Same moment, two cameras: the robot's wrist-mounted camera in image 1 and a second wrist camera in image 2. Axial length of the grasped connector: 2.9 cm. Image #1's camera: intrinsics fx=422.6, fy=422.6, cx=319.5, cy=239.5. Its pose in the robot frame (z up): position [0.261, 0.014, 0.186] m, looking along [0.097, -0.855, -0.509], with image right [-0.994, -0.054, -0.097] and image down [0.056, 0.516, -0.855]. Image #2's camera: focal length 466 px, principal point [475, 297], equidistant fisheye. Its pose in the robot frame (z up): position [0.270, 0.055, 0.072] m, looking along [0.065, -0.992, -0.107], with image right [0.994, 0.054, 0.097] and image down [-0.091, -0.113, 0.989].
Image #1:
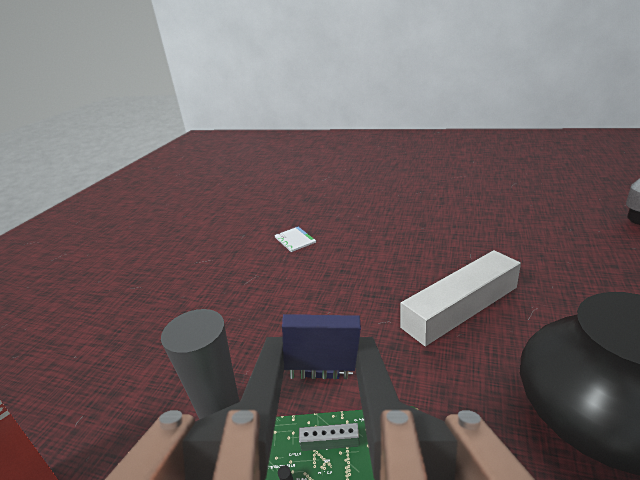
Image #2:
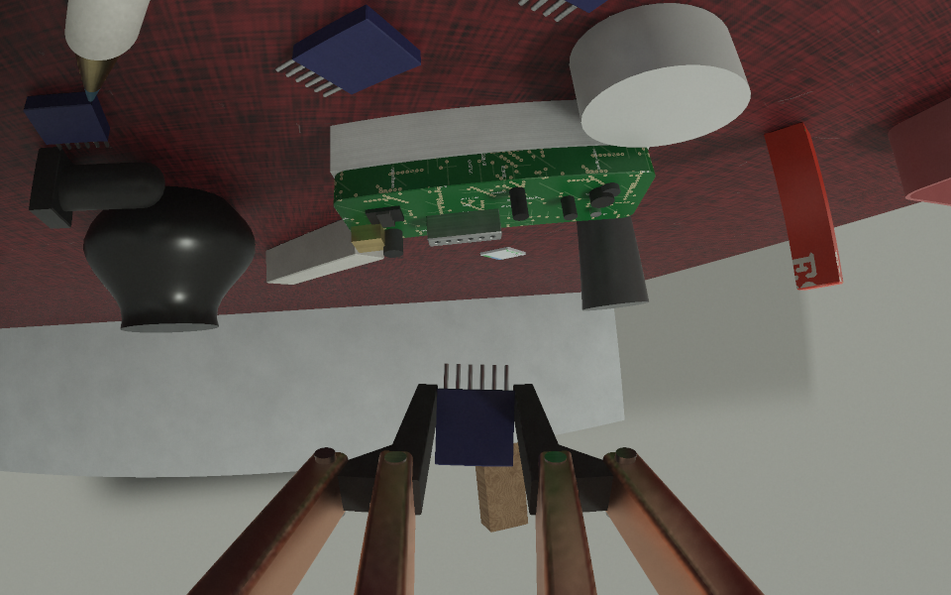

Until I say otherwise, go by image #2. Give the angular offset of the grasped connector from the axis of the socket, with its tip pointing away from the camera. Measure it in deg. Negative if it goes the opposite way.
0
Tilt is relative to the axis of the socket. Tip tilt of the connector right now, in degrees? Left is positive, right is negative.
-7°
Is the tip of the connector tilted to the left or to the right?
The tip is tilted to the right.
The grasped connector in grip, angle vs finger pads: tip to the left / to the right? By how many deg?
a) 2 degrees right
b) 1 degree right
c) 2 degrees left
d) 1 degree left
a
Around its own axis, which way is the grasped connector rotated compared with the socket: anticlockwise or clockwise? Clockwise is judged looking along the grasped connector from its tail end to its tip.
Clockwise
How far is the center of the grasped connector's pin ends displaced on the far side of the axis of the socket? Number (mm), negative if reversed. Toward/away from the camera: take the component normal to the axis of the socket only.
0.0
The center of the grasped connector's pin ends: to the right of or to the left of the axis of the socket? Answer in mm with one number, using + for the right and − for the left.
0.0
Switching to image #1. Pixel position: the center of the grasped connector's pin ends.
[318, 377]
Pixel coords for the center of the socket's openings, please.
[328, 432]
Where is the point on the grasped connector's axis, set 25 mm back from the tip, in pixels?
[321, 330]
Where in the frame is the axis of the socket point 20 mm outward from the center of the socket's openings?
[324, 406]
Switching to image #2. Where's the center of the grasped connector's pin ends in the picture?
[476, 364]
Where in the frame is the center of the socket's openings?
[465, 239]
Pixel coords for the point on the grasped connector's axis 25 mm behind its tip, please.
[474, 450]
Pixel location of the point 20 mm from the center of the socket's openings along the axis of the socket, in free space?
[470, 300]
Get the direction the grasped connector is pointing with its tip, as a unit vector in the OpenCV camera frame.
[0.03, -0.96, 0.28]
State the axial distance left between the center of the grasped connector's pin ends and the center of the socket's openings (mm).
39.6 mm
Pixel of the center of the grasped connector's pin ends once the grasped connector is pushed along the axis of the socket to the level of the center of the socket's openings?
[465, 239]
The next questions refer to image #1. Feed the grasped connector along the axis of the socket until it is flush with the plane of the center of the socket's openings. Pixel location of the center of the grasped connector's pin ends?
[328, 432]
